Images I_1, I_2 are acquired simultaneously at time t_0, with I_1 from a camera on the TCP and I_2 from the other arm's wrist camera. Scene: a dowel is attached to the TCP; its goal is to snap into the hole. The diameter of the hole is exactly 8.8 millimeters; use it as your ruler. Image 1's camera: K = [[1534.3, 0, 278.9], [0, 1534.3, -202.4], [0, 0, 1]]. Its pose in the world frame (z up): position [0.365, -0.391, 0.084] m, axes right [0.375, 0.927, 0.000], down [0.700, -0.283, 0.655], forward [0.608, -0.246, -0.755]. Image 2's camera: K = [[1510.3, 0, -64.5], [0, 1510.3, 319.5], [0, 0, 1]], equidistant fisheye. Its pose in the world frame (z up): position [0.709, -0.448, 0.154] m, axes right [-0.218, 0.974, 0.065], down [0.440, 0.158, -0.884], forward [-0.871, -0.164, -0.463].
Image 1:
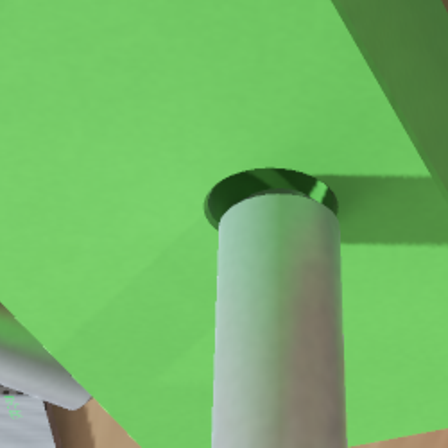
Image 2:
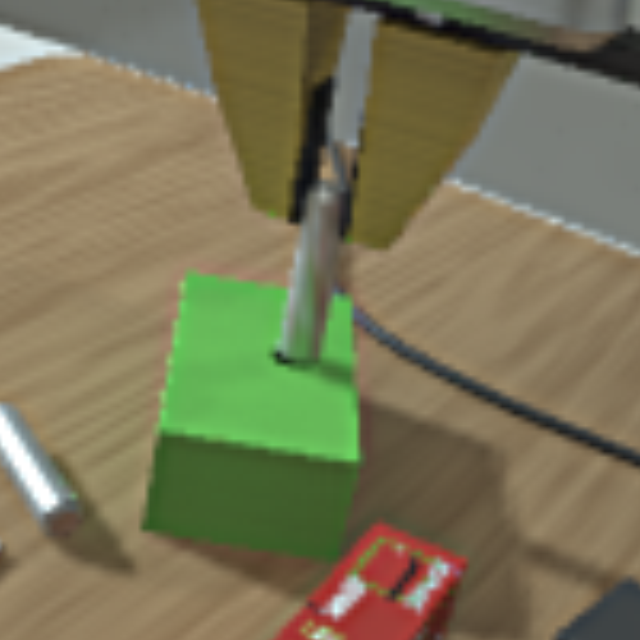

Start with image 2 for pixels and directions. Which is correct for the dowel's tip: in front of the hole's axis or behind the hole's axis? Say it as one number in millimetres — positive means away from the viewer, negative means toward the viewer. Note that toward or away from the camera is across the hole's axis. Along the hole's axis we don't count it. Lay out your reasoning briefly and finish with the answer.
Image 2: tip at (298, 357), hole at (295, 357)
Image 1: tip at (279, 211), hole at (270, 208)
Let g be the gap along the axis, d the offset away from image 2's camera, and s the offset to the right in image 2
s ≈ 0.5 mm
In image 2 it looks 0.0 mm out along the axis: 0.89 g + 0.46 d = 0.0
In image 1 it looks 0.2 mm out along the axis: 0.83 g - 0.53 d - 0.17 s = 0.2
Solving: g = 0.2 mm, d = -0.3 mm
Answer: -0.3
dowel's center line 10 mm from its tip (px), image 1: (279, 343)
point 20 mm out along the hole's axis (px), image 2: (314, 263)
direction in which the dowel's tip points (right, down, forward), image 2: [-0.07, 0.88, 0.46]
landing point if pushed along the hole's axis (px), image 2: (298, 358)
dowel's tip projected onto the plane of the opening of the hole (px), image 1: (279, 209)
